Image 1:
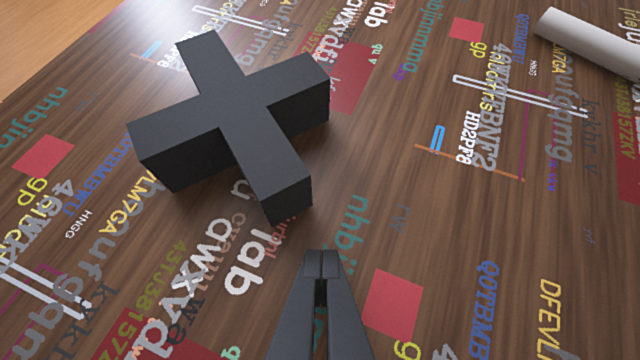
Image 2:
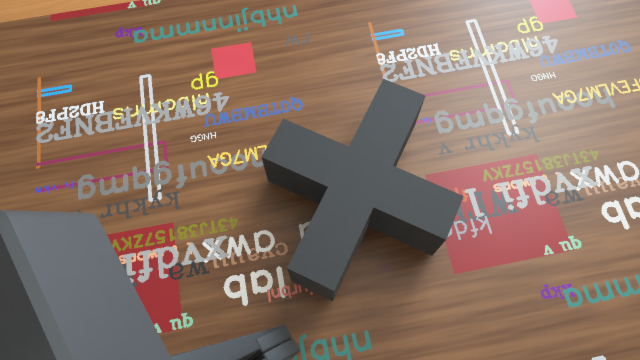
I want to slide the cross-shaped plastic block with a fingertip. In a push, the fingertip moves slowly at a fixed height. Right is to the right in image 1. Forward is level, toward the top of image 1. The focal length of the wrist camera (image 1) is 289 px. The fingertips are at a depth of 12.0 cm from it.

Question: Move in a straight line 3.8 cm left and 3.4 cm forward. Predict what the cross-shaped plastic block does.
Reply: It slides, and turns clockwise by about 15° (seen from above).

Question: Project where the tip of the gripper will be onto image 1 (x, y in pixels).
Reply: (241, 188)
